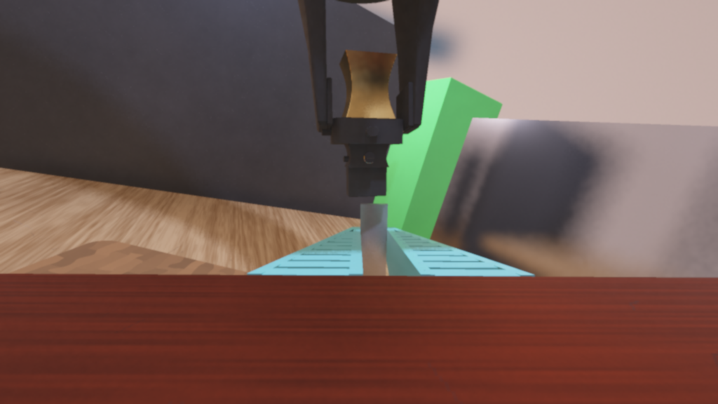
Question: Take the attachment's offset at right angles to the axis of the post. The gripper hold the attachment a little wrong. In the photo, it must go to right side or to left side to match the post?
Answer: Right side

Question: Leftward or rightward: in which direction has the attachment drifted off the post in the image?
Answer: Leftward
